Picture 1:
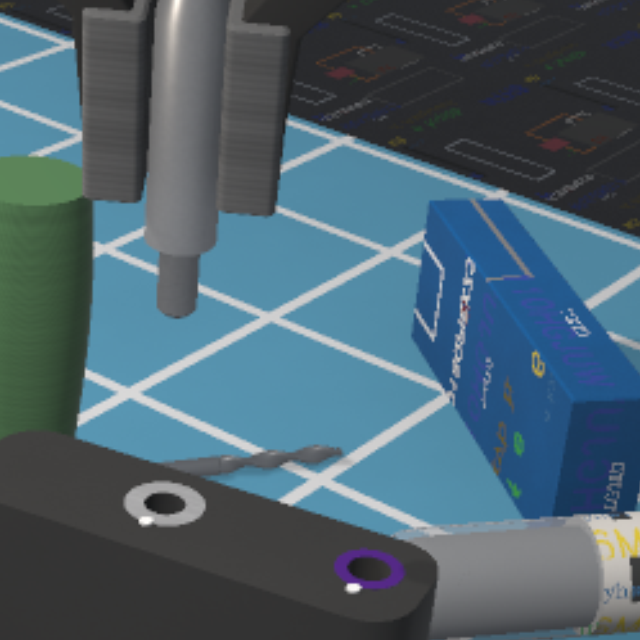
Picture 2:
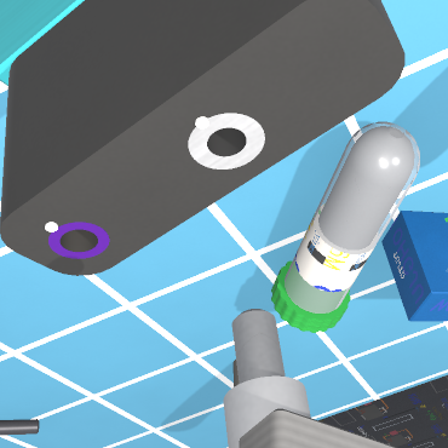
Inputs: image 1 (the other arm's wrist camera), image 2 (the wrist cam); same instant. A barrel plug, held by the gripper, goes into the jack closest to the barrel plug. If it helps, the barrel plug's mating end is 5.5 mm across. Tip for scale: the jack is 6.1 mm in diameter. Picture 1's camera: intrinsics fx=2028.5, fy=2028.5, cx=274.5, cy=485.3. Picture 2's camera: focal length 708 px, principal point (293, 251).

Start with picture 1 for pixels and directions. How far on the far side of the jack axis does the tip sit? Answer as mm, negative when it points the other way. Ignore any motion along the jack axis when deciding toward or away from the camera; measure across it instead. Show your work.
Picture 1: tip at (176, 311), jack at (164, 503)
Picture 2: tip at (253, 317), jack at (226, 142)
Let g be the gap along the axis, d the offset away from picture 1's camera, and s the offset to the right in picture 1
s ≈ -0.1 mm
In picture 1 it looks 26.2 mm out along the axis: 0.85 g + 0.53 d = 26.2
In picture 2 it looks -1.1 mm across the axis (right is positive): 0.83 d - 0.56 s = -1.1
Solving: g = 31.7 mm, d = -1.4 mm
So: -1.4
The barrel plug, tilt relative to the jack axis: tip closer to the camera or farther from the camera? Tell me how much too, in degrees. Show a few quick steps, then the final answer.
If it were straight, the barrel plug would be seen about 63° from end-on
It's seen about 61° from end-on
Its tail end leans 63 - 61 = 2° closer to the camera, so its tip points farther from the camera
So: Farther, 2°
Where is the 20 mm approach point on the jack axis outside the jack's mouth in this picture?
(172, 382)
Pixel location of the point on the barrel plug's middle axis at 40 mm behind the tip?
(192, 31)
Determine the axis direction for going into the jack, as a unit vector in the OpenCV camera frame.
[-0.08, 0.85, 0.52]
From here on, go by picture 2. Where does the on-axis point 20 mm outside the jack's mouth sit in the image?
(247, 245)
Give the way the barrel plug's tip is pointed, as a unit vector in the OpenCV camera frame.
[-0.16, -0.78, 0.60]
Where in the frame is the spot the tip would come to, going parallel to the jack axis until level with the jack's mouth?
(219, 139)
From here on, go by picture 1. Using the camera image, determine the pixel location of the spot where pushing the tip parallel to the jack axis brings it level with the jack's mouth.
(163, 508)
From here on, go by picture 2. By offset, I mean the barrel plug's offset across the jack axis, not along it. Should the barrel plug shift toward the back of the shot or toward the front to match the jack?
Toward the back
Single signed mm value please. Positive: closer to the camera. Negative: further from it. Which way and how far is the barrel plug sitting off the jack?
0.8
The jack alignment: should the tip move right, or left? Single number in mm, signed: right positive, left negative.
1.1
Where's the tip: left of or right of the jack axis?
Left
